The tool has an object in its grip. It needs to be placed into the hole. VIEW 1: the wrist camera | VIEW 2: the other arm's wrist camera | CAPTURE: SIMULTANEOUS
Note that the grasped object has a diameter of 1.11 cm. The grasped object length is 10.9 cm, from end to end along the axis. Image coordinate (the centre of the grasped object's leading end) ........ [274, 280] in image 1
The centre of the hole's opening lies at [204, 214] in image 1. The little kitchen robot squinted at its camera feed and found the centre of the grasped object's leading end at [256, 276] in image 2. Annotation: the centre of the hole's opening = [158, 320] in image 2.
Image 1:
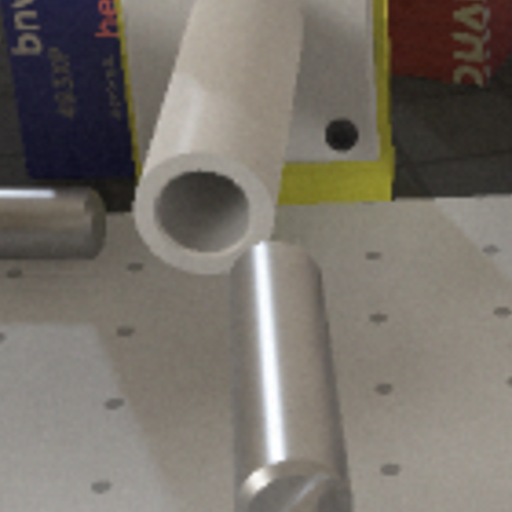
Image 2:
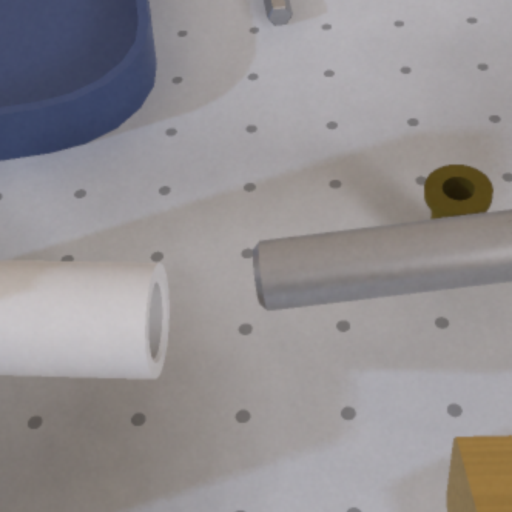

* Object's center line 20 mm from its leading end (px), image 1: [281, 363]
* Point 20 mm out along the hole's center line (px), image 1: [184, 298]
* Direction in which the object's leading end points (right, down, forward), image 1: [-0.14, -0.45, 0.88]
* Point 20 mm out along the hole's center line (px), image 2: [290, 323]
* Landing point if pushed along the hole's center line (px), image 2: [168, 275]
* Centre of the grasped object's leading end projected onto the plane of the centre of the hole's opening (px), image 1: [283, 222]

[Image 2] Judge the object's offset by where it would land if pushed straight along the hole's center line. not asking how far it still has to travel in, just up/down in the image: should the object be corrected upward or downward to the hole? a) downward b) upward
a

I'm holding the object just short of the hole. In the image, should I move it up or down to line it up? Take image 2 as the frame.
down

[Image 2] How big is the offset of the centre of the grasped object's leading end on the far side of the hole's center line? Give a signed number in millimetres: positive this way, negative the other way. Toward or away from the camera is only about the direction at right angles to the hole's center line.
6.8

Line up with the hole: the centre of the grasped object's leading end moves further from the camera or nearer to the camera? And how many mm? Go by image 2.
Nearer, 6.8 mm

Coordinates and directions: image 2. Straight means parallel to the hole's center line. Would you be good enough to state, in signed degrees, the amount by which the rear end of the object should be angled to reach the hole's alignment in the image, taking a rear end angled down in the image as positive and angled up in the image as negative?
+8°

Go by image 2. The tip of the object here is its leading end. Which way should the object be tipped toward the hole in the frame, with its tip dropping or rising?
rising
